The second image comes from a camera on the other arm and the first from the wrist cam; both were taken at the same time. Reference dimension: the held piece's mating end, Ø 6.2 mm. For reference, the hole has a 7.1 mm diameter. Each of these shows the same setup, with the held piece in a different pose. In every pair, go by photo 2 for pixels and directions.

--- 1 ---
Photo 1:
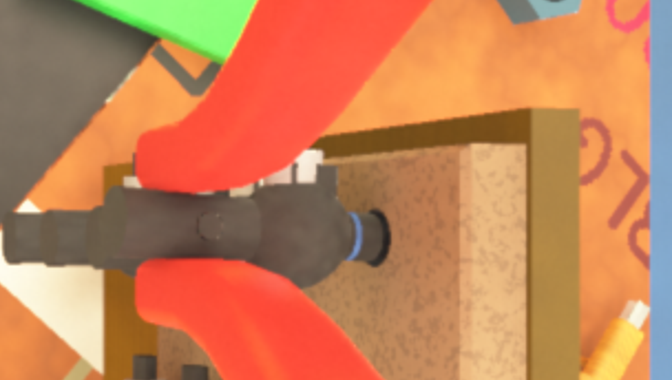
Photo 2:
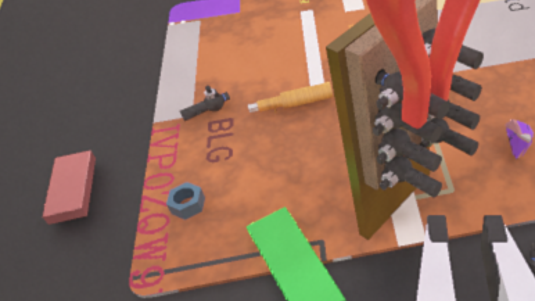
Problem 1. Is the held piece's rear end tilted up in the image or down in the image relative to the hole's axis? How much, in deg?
2.3° down
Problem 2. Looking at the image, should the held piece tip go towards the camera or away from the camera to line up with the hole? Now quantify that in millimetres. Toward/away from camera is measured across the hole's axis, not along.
0.2 mm towards
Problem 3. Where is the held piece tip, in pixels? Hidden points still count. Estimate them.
(381, 77)

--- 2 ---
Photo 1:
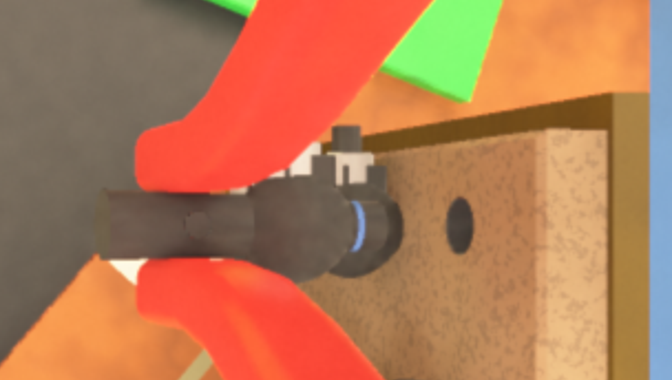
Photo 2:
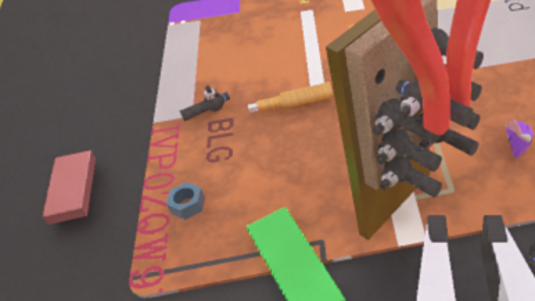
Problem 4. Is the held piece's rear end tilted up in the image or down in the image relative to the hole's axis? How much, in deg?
0.0°
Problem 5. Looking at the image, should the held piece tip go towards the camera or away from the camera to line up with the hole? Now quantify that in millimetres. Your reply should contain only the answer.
0.0 mm
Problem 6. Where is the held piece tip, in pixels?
(399, 85)

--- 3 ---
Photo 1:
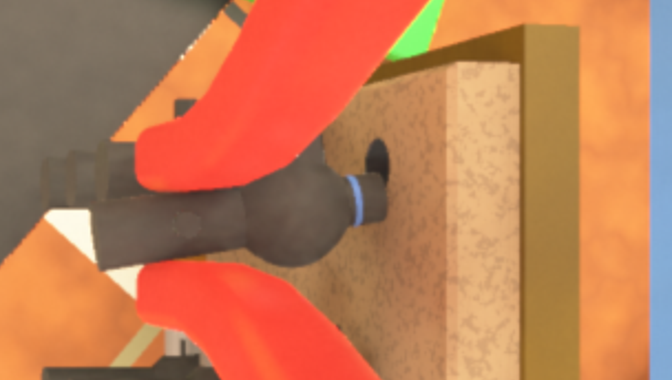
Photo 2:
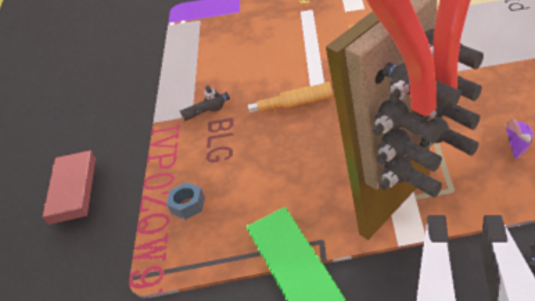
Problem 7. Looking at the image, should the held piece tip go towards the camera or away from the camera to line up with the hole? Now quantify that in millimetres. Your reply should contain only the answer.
0.7 mm towards
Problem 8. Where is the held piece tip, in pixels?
(386, 68)

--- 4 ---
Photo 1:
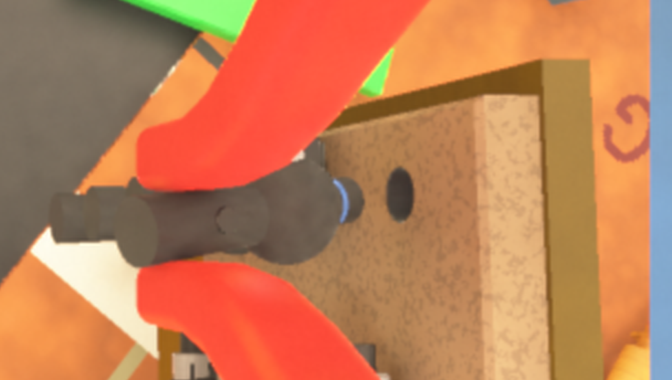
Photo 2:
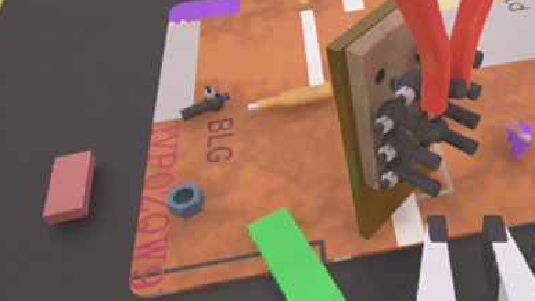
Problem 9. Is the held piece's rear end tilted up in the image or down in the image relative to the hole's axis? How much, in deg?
15.9° up
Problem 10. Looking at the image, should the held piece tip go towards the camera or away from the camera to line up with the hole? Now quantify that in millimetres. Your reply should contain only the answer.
1.2 mm towards
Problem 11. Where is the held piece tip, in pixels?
(393, 83)
